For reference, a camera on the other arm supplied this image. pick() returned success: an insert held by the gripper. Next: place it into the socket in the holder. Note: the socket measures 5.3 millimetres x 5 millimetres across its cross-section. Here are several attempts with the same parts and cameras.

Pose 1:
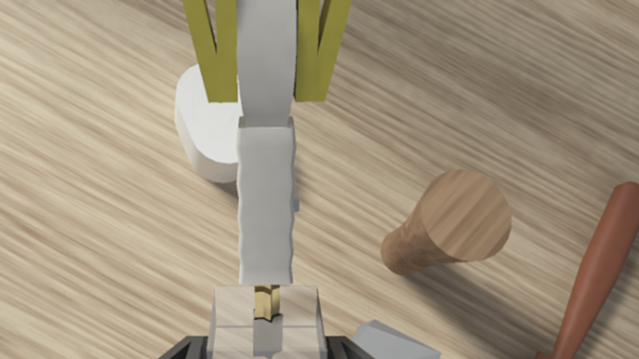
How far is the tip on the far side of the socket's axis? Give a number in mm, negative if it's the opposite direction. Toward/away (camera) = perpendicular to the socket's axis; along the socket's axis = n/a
0

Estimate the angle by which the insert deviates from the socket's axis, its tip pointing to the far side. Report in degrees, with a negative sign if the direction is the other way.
0

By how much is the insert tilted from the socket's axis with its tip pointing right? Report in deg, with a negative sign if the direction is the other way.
0

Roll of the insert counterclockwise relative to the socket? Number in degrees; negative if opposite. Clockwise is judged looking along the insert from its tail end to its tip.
0

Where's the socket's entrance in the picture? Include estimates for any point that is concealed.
(266, 314)

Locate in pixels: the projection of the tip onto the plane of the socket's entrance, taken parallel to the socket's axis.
(265, 313)

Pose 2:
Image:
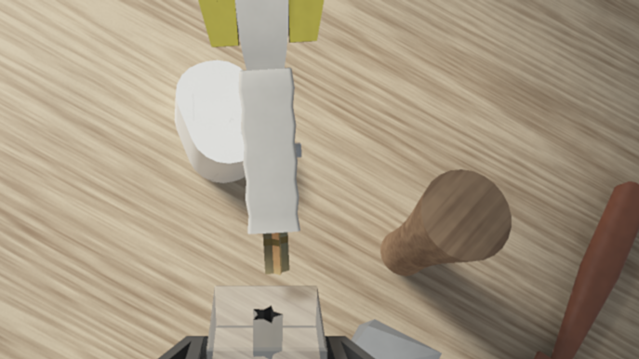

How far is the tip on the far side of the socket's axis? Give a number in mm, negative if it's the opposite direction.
4

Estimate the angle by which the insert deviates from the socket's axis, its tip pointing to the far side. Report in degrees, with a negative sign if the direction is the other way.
-11

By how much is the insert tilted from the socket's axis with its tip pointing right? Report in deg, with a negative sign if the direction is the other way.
3

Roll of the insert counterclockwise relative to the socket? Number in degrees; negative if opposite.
0

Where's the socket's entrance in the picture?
(266, 314)

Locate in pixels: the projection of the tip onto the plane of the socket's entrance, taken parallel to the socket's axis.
(275, 300)

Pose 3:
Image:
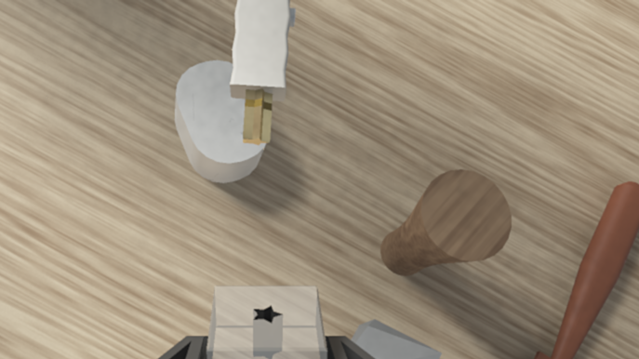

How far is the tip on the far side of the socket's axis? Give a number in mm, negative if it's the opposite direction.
5

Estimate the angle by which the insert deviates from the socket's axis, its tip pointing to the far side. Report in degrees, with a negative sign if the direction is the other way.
-34

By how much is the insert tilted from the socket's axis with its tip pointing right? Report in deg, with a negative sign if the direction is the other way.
-4

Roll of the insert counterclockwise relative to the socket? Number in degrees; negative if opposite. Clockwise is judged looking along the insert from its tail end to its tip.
0

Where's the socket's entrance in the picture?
(266, 314)

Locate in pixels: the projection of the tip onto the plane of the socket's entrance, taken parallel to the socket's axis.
(255, 297)

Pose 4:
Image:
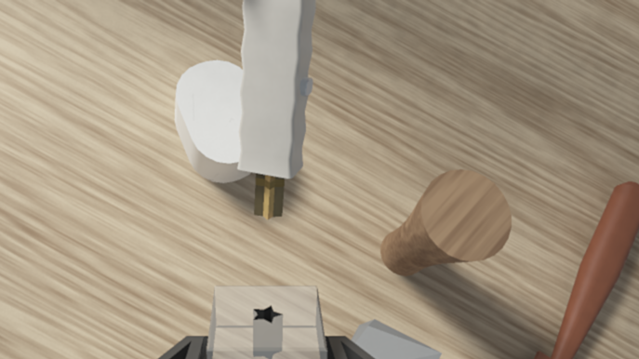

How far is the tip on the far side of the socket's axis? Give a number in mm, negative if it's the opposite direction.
1

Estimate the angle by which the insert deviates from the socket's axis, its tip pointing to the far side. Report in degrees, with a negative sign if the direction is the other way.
-1

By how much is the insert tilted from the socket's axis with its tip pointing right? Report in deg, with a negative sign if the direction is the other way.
-3

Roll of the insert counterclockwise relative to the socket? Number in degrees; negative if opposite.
-21

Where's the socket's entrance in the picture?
(266, 314)

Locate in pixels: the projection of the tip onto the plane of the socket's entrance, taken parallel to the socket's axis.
(267, 310)

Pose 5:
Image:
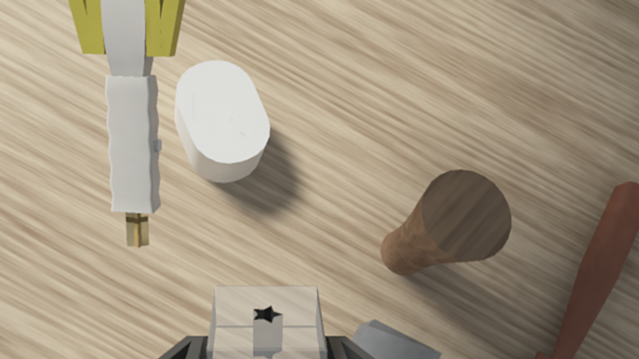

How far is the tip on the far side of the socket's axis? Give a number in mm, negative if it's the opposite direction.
26

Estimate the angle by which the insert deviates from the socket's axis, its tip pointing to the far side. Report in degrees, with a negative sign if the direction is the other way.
-8

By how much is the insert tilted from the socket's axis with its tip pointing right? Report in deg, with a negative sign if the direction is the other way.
-3

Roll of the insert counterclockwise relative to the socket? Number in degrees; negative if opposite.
-6

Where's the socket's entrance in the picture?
(266, 314)

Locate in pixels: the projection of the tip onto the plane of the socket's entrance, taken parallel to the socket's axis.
(138, 246)

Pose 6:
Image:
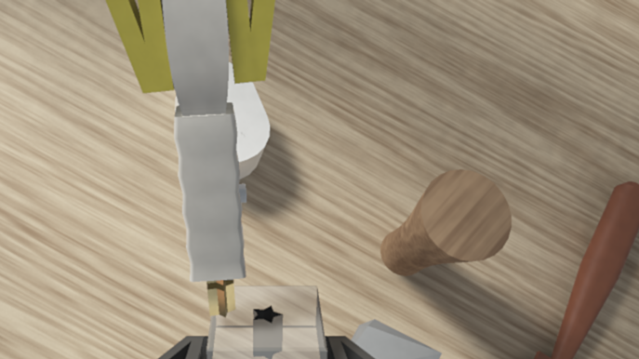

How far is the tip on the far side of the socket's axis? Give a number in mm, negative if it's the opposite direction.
-3

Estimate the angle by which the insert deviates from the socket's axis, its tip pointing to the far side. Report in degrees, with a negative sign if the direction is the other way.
0

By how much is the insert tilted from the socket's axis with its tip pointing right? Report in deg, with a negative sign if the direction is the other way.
2

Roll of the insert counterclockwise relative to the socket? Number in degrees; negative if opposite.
4

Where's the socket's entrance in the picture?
(266, 314)

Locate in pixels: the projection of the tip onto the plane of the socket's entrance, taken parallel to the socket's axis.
(222, 325)

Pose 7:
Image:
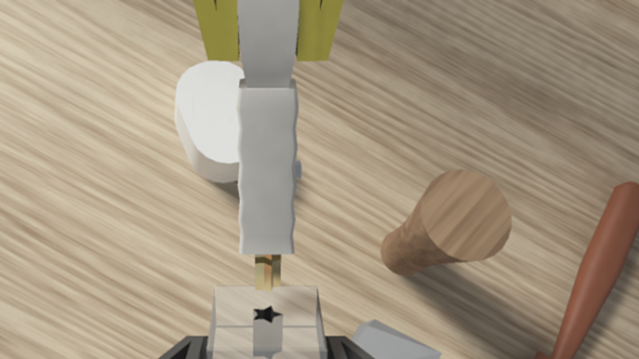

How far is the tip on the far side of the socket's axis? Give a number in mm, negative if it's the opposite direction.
0

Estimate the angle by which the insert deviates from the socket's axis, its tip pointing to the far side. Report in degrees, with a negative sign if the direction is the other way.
0

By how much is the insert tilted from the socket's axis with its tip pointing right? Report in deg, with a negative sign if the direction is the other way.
0

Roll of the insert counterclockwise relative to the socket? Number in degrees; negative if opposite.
0

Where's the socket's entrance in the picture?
(266, 314)

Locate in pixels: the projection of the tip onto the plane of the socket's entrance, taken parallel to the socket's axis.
(266, 314)

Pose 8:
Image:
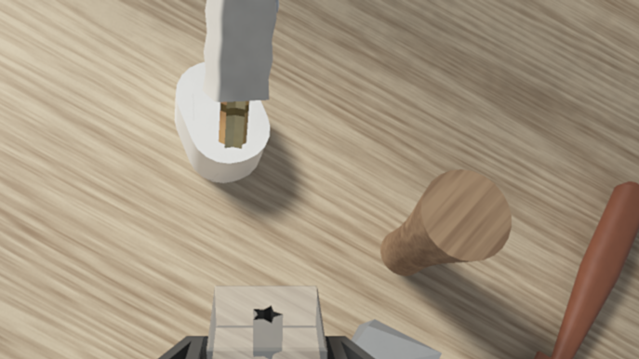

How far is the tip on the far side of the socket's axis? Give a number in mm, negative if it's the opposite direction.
5

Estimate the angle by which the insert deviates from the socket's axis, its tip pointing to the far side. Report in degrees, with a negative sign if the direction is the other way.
1

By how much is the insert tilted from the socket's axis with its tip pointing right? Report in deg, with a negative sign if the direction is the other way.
-5

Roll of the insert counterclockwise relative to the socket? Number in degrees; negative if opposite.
23

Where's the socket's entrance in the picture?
(266, 314)

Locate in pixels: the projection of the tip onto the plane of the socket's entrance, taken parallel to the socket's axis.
(236, 298)
